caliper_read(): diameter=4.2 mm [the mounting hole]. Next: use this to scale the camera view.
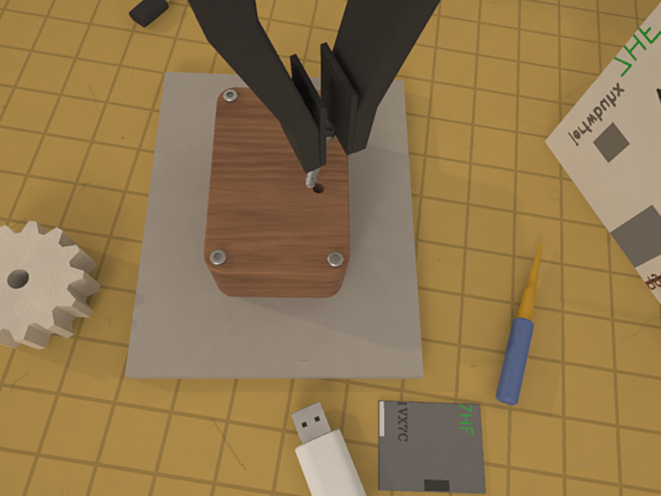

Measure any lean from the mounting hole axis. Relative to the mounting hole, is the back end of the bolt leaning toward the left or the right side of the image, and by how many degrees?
Toward the right side, 6 degrees
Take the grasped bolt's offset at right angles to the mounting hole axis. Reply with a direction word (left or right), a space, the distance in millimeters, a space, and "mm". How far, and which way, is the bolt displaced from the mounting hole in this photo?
left 3 mm
